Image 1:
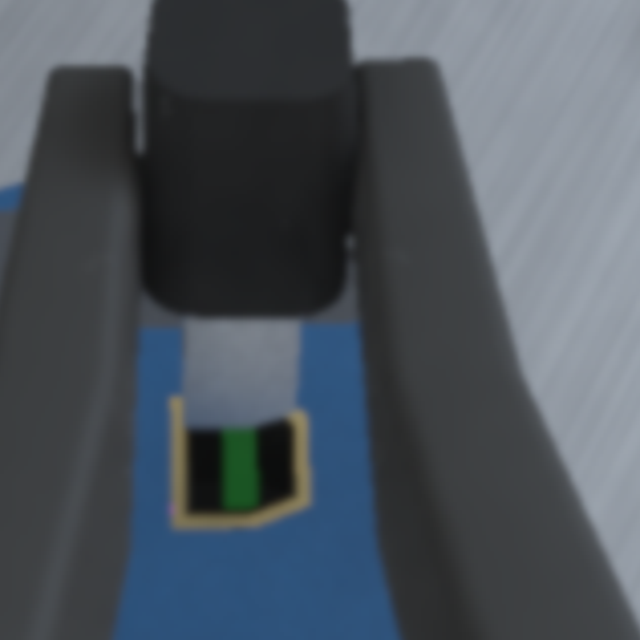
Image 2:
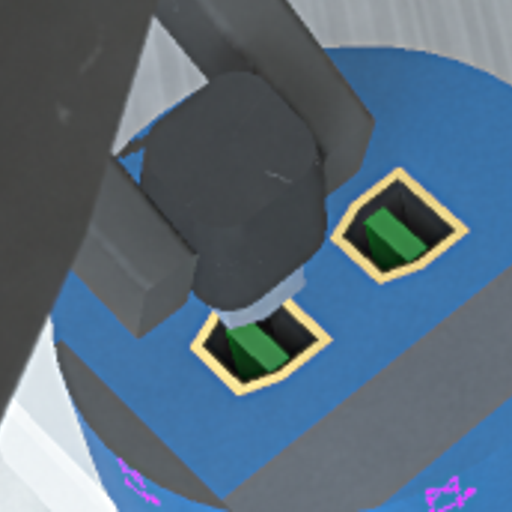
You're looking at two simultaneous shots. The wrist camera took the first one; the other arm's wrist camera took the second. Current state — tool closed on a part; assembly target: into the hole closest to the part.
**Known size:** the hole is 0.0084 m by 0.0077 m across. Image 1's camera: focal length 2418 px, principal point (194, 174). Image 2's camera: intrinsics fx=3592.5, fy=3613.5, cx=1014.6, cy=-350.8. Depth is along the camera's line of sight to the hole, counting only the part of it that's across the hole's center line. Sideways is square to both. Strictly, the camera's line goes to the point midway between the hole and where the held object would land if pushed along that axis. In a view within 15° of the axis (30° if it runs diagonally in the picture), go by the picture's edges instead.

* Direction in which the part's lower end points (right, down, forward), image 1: [-0.01, 0.74, 0.67]
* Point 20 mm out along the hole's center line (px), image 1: (235, 315)
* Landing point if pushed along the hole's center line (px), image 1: (240, 452)
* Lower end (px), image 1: (238, 383)

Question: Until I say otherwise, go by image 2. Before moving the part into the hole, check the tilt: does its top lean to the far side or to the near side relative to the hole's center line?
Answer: Near side

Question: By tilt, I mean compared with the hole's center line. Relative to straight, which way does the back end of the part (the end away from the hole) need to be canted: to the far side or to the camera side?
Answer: Far side

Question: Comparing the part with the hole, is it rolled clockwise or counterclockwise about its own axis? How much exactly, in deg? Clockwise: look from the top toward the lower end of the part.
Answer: 0 deg

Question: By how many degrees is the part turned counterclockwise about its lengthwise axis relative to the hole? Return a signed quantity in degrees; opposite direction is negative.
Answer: 0
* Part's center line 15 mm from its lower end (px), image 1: (244, 217)
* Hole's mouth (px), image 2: (256, 338)
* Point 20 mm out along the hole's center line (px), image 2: (220, 212)
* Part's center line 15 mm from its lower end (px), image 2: (236, 216)
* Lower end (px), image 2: (242, 281)
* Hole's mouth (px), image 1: (240, 460)
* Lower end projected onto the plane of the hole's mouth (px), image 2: (260, 343)

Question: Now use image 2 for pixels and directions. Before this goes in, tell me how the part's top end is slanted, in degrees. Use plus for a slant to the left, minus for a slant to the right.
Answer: -4°

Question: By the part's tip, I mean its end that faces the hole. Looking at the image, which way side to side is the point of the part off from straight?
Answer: Left
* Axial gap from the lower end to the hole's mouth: 10 mm

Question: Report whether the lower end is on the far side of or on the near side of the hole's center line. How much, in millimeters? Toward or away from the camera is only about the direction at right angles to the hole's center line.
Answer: 1 mm to the near side

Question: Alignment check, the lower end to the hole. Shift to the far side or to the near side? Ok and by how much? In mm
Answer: 1 mm to the far side

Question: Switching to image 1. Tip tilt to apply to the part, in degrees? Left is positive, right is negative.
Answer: -3°

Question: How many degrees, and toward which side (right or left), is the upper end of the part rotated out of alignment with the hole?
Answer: 3° to the right
